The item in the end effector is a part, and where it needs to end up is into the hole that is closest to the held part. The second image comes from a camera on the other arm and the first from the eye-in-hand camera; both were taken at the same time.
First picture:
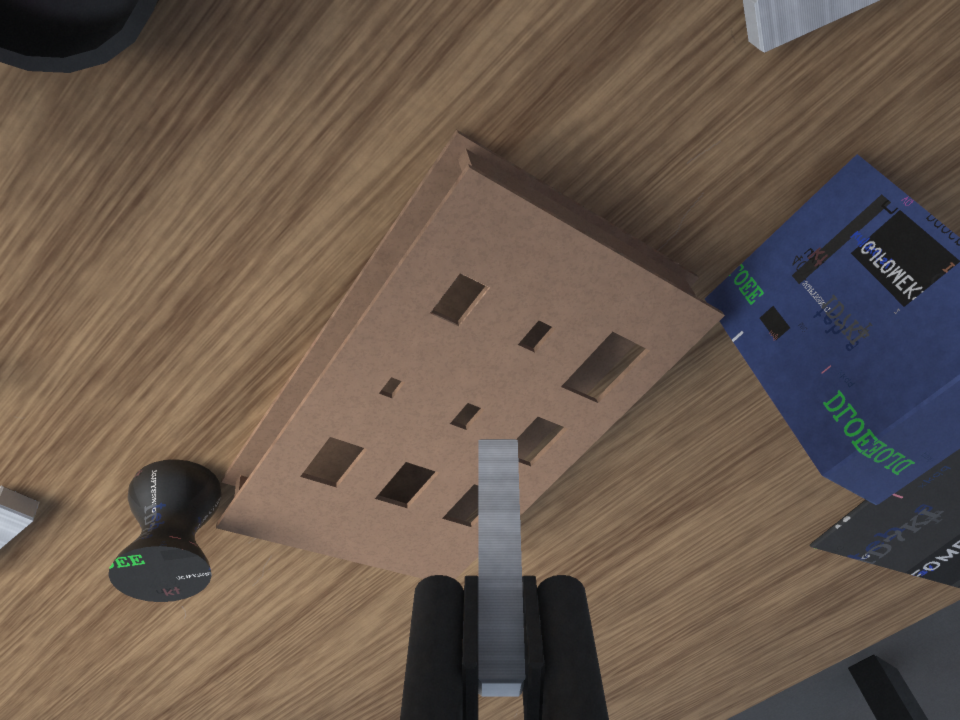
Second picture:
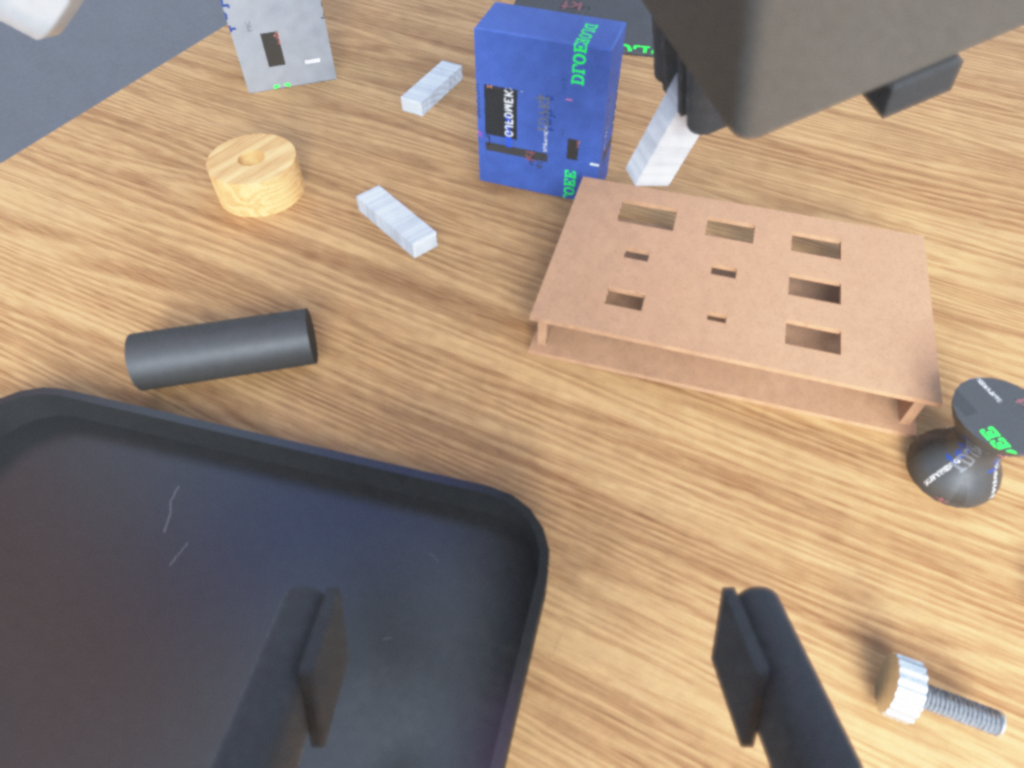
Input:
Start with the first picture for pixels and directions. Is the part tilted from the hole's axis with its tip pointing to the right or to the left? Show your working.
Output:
Tip at (497, 452)
30 mm back along its center line: (500, 626)
If it were straight, that would be at (534, 603)
The difference has a component of 40.1 px to the left
At about 6.65 px/mm, that's 40.1 / 6.65 = 6.0 mm
Its tail end leans asin(6.0 / 30) = 12° that way, so its tip points to the right
Answer: right
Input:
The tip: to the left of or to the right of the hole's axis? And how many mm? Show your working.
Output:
Tip at (497, 452), hole at (459, 300)
Gap along the axis ≈ 45.7 mm
Pushed straight in, it lands at (460, 300)
Its miss has a component of 0.4 px to the right
Scale that way ≈ 4.49 px/mm
Offset = 0.4 / 4.49 = 0.1 mm
Answer: right, 0.1 mm
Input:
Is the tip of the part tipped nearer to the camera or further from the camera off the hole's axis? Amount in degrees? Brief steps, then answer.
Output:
If it were straight, the part would be seen about 49° from end-on
It's seen about 63° from end-on
Its tail end leans 63 - 49 = 14° further from the camera, so its tip points nearer to the camera
Answer: nearer, 14 degrees
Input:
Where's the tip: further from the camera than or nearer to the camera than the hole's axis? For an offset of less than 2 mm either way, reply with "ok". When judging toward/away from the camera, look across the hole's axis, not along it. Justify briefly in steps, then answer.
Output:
The first picture: tip at (497, 452), hole at (459, 300)
The second picture: tip at (646, 178), hole at (624, 298)
Let g be the gap along the axis, d the offset away from the first picture's camera, and s the offset to the right in the first picture
s ≈ 0.1 mm
In the first picture it looks 27.5 mm out along the axis: 0.6 g + 0.8 d = 27.5
In the second picture it looks -0.1 mm across the axis (right is positive): 0.74 d - 0.67 s = -0.1
Solving: g = 45.9 mm, d = 0.0 mm
Answer: ok
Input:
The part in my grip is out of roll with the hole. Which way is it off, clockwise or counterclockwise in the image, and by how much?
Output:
Counterclockwise, by 36°.
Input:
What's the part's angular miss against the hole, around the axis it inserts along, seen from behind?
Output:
36 degrees counterclockwise
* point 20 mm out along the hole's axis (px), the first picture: (473, 358)
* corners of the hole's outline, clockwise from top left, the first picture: (460, 274), (488, 288), (459, 325), (431, 312)
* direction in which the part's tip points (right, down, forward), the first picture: [0.00, -0.82, 0.57]
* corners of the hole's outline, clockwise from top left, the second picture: (609, 287), (645, 294), (641, 310), (604, 303)
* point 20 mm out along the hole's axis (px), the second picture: (633, 251)
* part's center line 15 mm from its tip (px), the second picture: (672, 133)
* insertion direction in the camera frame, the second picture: [0.00, 0.62, 0.78]
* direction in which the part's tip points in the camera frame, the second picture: [-0.29, 0.54, 0.79]
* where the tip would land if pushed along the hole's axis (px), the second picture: (624, 298)
